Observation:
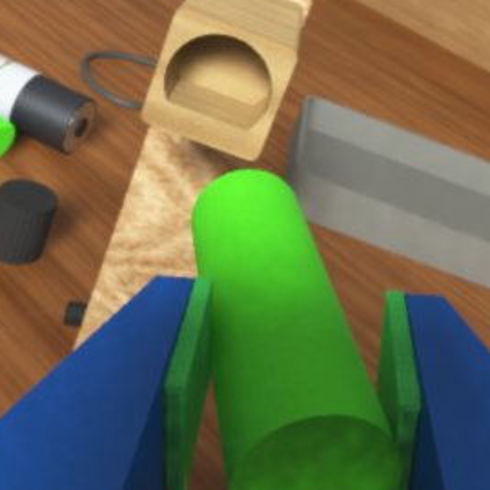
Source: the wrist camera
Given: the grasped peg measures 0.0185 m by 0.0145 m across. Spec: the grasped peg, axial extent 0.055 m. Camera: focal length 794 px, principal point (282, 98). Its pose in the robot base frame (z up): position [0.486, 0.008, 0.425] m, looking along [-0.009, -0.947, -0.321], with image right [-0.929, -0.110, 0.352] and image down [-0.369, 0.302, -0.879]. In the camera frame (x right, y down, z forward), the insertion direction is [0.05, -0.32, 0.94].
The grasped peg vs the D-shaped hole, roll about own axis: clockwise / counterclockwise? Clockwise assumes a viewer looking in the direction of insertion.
counterclockwise

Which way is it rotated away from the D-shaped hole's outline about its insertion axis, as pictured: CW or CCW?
CCW

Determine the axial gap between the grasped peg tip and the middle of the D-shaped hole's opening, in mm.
25 mm

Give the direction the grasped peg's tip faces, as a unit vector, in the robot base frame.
[0.29, -0.96, -0.04]

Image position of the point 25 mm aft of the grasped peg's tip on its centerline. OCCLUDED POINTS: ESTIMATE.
(269, 308)

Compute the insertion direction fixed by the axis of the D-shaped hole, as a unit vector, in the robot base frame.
[0.06, -1.00, 0.00]

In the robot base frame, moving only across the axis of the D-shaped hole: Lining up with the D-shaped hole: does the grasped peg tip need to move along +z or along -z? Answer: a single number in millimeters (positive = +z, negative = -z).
11

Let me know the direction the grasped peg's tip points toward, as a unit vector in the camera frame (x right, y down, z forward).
[-0.18, -0.36, 0.92]

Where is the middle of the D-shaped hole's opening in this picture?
(217, 86)

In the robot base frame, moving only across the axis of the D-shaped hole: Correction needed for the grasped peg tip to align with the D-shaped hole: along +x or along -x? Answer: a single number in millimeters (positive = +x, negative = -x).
12

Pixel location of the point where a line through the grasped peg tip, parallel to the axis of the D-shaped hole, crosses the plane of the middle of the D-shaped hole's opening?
(258, 159)

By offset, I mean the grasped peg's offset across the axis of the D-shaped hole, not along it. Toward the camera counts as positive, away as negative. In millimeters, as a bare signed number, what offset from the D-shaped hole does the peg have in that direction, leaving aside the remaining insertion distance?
-12

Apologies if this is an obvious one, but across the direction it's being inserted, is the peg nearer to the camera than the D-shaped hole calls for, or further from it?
further

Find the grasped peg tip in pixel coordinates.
(245, 219)

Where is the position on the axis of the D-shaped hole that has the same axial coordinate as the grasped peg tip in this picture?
(197, 135)

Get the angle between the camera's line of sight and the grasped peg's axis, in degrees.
31°

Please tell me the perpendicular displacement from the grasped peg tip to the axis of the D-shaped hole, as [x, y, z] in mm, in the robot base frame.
[12.4, 0.8, 11.4]

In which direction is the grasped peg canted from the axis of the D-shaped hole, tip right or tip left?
left

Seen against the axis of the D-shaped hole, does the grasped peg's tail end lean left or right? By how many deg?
right, 13°
